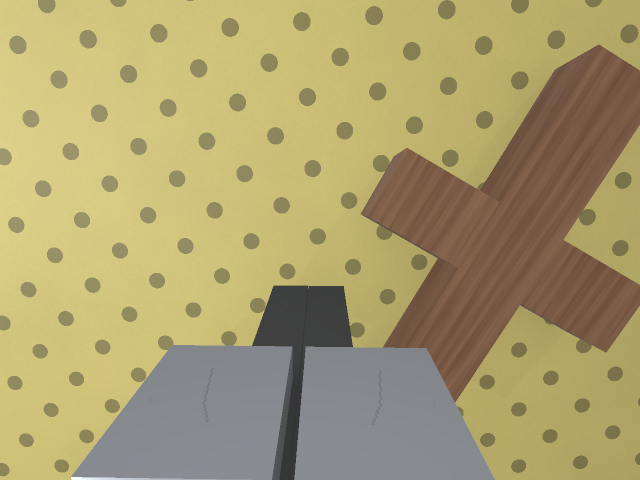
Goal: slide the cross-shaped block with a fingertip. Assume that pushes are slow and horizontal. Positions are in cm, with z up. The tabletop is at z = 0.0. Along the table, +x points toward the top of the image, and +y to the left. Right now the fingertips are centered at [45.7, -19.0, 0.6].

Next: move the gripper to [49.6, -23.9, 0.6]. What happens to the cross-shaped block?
It slides, and turns clockwise by about 30° (seen from above).
